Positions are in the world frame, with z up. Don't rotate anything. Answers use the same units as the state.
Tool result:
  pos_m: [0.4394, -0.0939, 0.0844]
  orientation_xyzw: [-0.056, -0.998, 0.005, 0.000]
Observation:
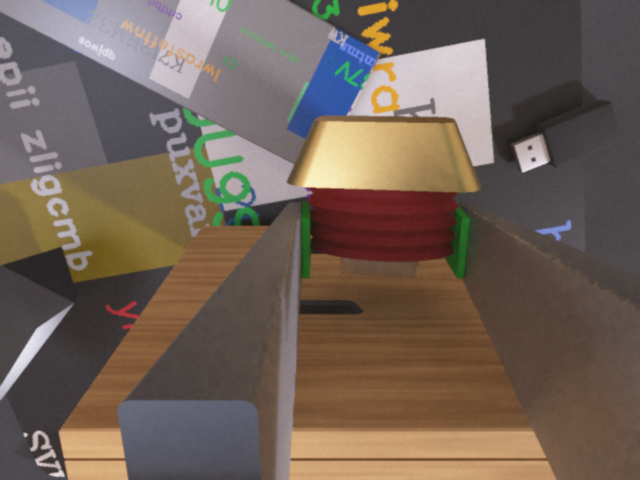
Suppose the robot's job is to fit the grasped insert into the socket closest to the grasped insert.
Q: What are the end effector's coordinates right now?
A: [0.4394, -0.0939, 0.0844]
